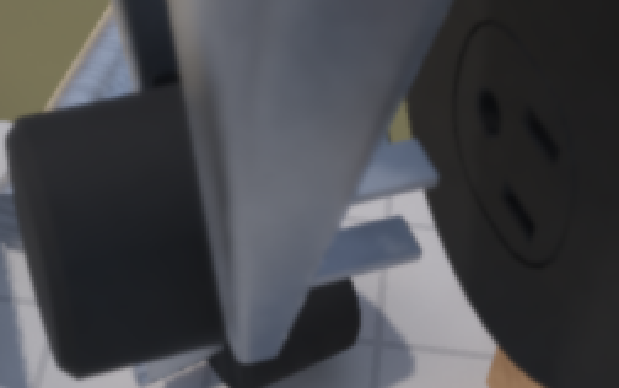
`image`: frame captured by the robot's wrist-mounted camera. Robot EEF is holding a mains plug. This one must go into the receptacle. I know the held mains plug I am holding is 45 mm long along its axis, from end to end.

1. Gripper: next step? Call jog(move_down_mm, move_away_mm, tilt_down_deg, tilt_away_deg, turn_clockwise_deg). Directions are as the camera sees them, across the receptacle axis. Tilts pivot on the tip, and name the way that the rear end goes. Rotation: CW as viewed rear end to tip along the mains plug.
jog(0.1, -0.1, 0, 0, 0)

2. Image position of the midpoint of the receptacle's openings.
x=509, y=145

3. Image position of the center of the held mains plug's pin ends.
x=403, y=169

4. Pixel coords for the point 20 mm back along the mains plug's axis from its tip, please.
x=242, y=206

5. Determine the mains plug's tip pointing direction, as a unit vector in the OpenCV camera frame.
[0.95, -0.23, 0.19]

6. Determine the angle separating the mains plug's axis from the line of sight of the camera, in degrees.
69

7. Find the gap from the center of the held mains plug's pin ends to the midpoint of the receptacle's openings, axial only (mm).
14

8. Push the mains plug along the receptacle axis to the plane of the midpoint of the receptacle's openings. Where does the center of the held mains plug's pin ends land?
x=508, y=145

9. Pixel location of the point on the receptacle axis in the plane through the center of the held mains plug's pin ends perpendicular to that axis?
x=403, y=170
